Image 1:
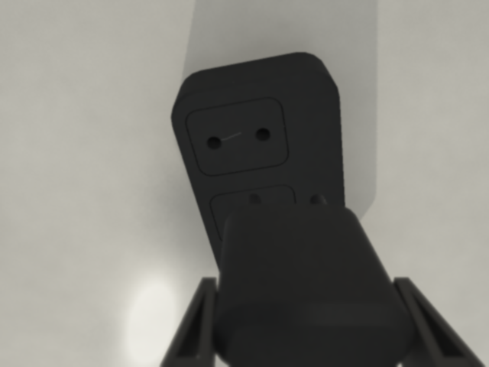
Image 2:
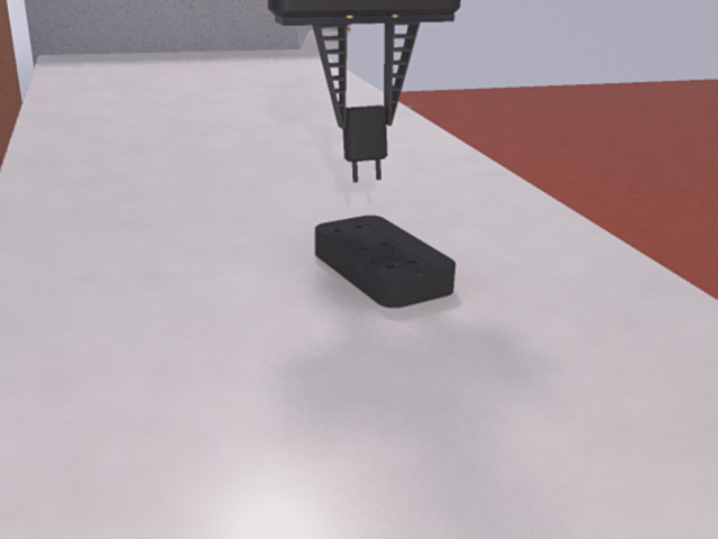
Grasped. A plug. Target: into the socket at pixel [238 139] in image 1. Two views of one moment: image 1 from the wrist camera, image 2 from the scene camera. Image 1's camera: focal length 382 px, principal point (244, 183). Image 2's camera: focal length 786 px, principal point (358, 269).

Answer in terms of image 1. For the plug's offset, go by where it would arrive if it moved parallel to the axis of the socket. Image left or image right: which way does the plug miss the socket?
Image right

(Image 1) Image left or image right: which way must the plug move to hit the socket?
Image left

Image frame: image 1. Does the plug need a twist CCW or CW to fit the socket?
It needs an 11° twist CCW.

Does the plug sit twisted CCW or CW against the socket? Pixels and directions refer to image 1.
It sits twisted 11° CW.

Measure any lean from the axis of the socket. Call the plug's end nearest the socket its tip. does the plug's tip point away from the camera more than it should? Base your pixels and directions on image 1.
yes

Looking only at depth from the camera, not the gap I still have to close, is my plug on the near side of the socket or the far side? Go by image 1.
It's on the far side.

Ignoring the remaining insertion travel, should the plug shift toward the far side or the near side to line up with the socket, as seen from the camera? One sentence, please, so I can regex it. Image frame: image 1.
It should shift toward the near side.

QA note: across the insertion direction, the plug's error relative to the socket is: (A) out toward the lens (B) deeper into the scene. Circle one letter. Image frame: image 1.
B
